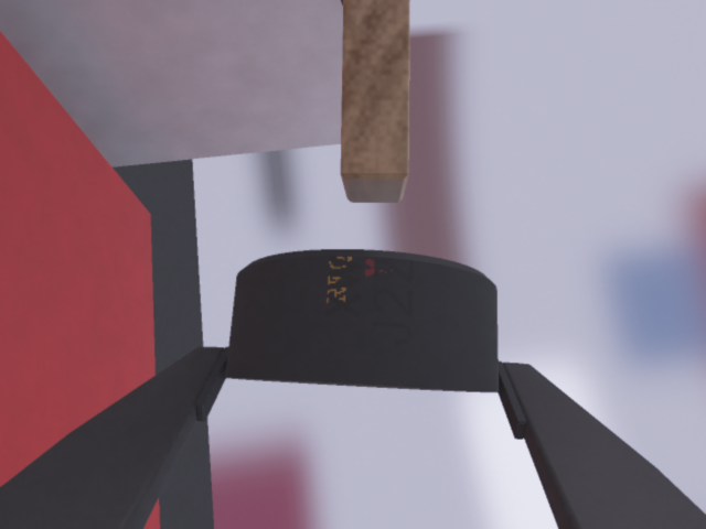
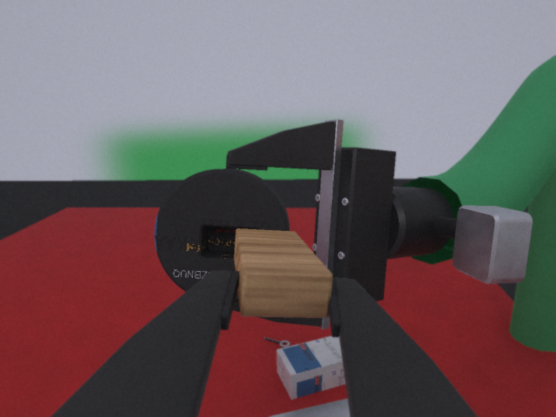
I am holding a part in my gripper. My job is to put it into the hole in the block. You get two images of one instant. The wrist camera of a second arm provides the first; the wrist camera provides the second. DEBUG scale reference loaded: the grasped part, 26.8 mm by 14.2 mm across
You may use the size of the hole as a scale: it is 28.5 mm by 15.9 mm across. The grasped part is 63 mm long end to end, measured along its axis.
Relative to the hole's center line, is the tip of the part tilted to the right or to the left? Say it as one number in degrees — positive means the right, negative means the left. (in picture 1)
2.1
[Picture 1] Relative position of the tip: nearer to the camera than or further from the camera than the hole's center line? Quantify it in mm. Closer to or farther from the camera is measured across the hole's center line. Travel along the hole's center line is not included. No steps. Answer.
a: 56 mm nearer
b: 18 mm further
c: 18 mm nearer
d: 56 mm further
c
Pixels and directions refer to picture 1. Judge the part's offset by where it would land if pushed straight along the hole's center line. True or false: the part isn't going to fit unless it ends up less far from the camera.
False
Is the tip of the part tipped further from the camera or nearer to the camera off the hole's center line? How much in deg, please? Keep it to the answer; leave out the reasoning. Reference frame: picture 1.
9.7 deg further
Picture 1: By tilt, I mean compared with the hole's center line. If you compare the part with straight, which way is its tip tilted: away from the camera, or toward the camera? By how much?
Away from the camera, 9.7 degrees
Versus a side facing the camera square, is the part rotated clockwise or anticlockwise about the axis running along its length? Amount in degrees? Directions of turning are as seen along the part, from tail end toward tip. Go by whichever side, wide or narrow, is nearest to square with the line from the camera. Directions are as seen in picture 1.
0.2 deg clockwise
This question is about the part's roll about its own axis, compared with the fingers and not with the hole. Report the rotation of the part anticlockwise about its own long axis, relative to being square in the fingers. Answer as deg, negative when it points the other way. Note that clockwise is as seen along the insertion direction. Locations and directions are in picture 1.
-1.5
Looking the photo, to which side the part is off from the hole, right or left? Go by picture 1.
Right
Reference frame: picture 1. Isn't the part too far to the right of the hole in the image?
Yes
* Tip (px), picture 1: x=374, y=192
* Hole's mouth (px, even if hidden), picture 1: x=355, y=277
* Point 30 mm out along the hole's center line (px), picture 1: x=361, y=170
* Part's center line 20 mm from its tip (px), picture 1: x=375, y=108
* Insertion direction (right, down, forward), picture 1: [-0.05, 0.97, -0.24]
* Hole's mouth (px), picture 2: x=229, y=243
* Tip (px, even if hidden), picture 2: x=264, y=245
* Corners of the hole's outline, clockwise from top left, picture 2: x=201, y=226, x=259, y=229, x=257, y=261, x=200, y=257
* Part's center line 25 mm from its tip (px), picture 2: x=271, y=260
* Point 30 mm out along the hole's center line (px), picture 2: x=219, y=257
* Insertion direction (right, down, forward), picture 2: [0.03, -0.10, 0.99]
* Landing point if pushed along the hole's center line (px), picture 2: x=267, y=238
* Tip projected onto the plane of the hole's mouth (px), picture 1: x=371, y=260
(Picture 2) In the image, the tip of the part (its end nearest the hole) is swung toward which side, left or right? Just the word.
left
